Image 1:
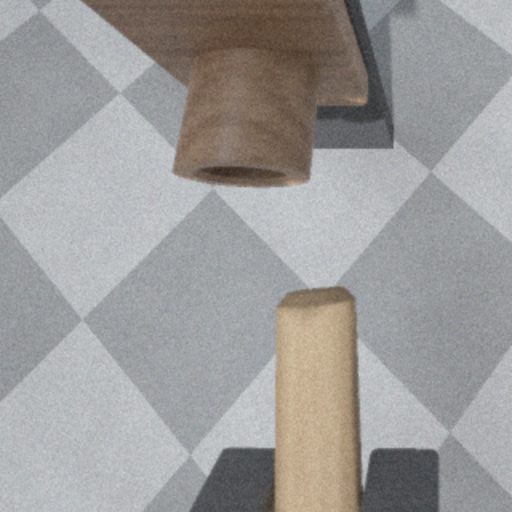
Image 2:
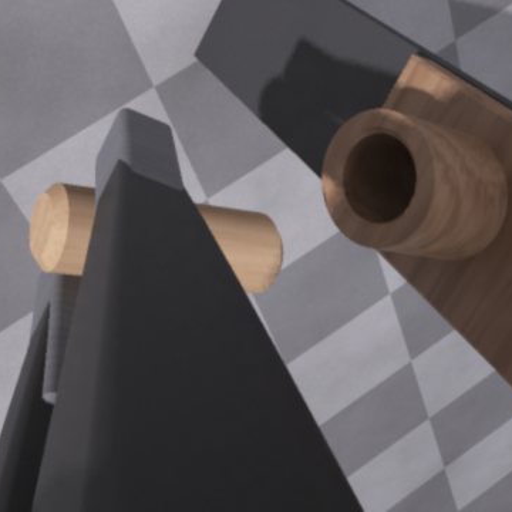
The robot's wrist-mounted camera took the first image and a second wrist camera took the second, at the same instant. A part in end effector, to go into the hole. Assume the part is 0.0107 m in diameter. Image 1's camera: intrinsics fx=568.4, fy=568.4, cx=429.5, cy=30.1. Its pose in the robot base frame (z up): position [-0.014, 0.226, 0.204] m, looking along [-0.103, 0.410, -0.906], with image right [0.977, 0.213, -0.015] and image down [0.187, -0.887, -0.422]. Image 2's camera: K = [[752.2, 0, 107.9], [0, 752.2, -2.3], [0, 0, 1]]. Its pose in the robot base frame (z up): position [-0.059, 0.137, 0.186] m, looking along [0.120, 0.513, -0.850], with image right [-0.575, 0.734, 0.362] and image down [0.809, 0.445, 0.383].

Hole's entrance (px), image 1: [243, 176]
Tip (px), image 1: [316, 290]
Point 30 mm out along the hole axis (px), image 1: [211, 404]
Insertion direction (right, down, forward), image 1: [0.00, -0.91, 0.42]
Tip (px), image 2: [266, 253]
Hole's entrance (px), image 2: [374, 176]
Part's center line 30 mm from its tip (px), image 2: [68, 228]
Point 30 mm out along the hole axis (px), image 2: [220, 142]
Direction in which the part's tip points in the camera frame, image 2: [0.90, 0.23, 0.37]
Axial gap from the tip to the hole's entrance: 16.1 mm
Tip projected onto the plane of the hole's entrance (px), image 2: [345, 264]
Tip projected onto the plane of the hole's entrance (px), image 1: [325, 171]
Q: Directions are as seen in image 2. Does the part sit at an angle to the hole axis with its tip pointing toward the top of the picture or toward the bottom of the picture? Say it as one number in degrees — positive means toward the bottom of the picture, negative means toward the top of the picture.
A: -1
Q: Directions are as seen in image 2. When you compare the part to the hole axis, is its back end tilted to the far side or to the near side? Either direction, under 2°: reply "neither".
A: Far side
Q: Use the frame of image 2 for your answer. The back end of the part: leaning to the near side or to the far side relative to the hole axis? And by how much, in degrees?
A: Far side, 7°
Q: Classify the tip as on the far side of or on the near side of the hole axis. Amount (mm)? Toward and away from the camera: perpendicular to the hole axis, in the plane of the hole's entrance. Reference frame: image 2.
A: Far side, 3.7 mm
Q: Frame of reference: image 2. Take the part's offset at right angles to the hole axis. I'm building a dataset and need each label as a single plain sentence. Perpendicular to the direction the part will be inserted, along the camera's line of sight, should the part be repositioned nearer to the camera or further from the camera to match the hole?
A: It should be repositioned nearer to the camera.
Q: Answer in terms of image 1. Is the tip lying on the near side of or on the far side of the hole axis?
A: Near side
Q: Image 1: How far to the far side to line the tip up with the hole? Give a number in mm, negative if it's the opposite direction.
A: 6.7
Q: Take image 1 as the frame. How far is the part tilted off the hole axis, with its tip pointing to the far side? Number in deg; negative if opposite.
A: -4
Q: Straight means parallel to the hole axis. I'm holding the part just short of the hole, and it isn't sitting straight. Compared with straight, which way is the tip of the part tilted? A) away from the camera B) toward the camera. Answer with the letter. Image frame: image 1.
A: B
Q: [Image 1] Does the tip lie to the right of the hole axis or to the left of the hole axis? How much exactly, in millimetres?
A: Right, 12.1 mm
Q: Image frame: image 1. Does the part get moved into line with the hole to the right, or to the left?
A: left
